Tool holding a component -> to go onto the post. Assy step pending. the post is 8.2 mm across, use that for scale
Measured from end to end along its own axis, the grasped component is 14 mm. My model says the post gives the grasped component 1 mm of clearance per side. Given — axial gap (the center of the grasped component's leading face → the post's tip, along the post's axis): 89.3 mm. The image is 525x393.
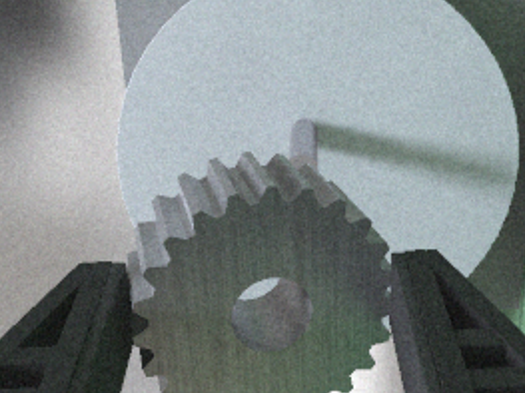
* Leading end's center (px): (248,267)
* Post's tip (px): (302,169)
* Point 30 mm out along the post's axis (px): (299,212)
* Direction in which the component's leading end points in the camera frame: [-0.28, -0.35, 0.89]
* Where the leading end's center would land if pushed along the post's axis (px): (279,110)

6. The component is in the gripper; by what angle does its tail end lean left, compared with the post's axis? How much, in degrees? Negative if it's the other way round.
-16.4

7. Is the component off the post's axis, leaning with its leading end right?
No

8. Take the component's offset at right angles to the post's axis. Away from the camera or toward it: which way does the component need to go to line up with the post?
away

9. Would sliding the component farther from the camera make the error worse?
No
